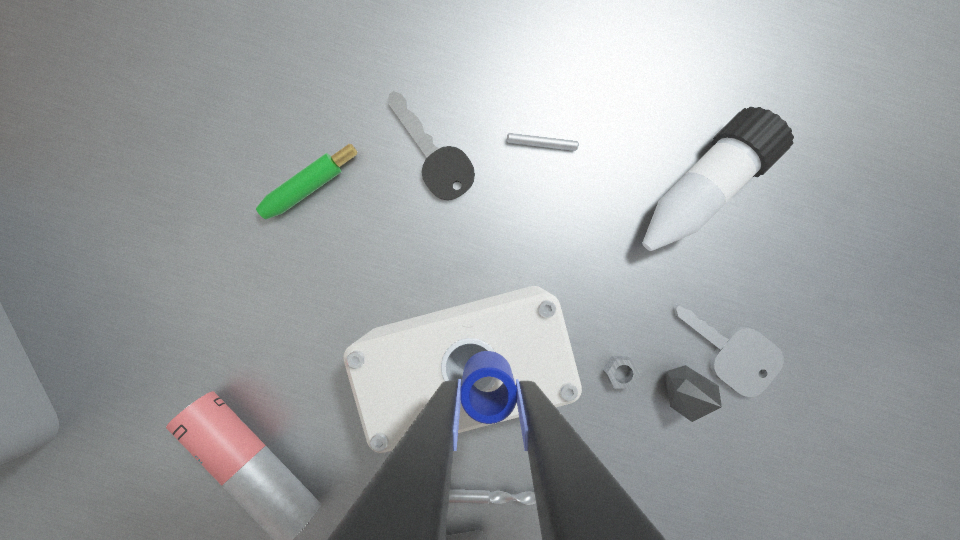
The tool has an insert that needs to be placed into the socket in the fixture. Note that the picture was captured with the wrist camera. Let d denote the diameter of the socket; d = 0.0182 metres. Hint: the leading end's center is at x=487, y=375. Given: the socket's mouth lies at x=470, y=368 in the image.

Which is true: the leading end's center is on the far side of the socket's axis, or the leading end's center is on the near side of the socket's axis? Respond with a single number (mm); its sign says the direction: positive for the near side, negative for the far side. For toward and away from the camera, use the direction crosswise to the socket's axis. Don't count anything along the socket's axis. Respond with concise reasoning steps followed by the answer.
Leading end at x=487, y=375, socket at x=470, y=368
Gap along the axis ≈ 9.0 mm
Pushed straight in, it lands at x=487, y=368
Its miss has a component of 0.2 px to the near side
Scale that way ≈ 2.69 px/mm
Offset = 0.2 / 2.69 = 0.1 mm
So: 0.1
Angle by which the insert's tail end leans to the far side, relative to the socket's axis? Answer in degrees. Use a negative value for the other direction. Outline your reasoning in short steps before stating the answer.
If it were straight, the insert would be seen about 17° from end-on
It's seen about 16° from end-on
Its tail end leans 17 - 16 = 1° to the near side, so its leading end points to the far side
So: -1
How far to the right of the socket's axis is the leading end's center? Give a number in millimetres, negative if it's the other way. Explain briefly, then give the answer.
Leading end at x=487, y=375, socket at x=470, y=368
Gap along the axis ≈ 9.0 mm
Pushed straight in, it lands at x=487, y=368
Its miss has a component of 16.7 px right
Scale that way ≈ 2.72 px/mm
Offset = 16.7 / 2.72 = 6.1 mm
So: 6.1
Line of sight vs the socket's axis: 16°
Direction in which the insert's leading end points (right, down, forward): [0.00, -0.04, 1.00]
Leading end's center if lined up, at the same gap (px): x=469, y=375
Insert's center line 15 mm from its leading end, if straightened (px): x=488, y=389
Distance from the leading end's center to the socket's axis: 6.1 mm
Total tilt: 0°
